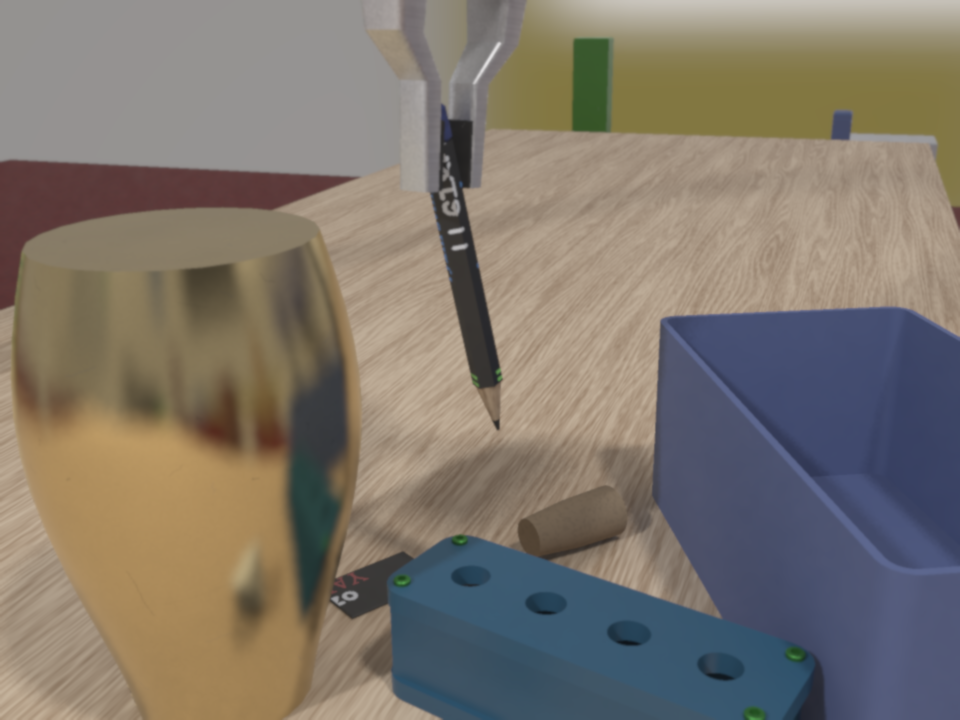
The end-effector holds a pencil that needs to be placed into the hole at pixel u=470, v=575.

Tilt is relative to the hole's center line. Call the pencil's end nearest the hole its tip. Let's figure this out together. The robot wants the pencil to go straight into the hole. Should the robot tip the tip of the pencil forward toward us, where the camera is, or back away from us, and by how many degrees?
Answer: Forward toward us, 4 degrees.
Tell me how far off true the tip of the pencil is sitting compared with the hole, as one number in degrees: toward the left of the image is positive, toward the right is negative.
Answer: -11°
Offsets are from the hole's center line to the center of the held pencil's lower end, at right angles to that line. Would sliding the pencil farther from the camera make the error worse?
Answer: Yes
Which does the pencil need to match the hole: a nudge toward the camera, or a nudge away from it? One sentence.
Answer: It needs a nudge toward the camera.
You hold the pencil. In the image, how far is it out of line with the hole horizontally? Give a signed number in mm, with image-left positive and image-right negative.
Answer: -8.8 mm
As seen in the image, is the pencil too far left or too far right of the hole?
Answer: Too far right
